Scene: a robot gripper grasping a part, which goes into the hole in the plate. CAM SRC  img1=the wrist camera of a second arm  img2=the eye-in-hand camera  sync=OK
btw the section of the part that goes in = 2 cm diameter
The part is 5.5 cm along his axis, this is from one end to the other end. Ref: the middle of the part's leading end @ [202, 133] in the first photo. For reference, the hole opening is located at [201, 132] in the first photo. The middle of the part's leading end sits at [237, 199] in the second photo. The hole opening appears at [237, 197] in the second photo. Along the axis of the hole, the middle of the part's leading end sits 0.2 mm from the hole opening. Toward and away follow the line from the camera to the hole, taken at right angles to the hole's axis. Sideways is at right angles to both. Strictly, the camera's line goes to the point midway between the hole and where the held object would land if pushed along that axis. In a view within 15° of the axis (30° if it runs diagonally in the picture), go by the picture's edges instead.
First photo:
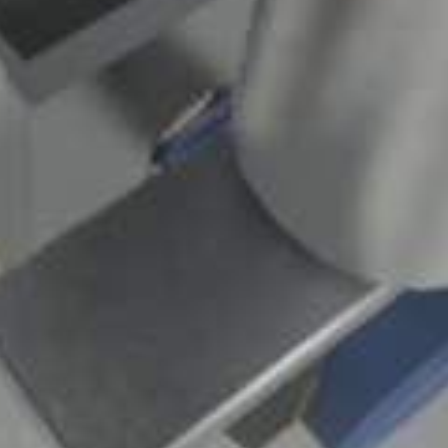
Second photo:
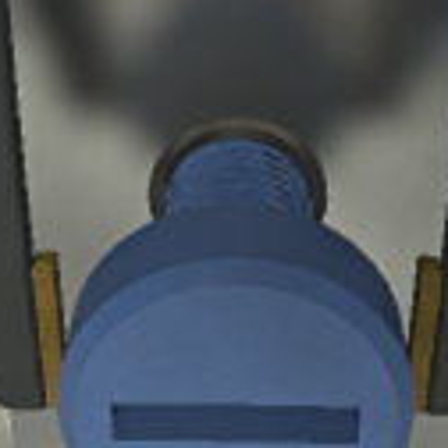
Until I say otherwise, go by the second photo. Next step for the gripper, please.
It's lined up and straight, so push it straight in.
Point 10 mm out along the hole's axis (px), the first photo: [239, 173]
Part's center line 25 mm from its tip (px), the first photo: [300, 240]
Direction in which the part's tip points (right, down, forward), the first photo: [-0.57, -0.65, 0.50]
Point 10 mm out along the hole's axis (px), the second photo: [237, 228]
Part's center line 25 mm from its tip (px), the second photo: [237, 284]
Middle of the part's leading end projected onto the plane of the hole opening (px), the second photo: [237, 198]
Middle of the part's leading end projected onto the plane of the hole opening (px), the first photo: [201, 132]
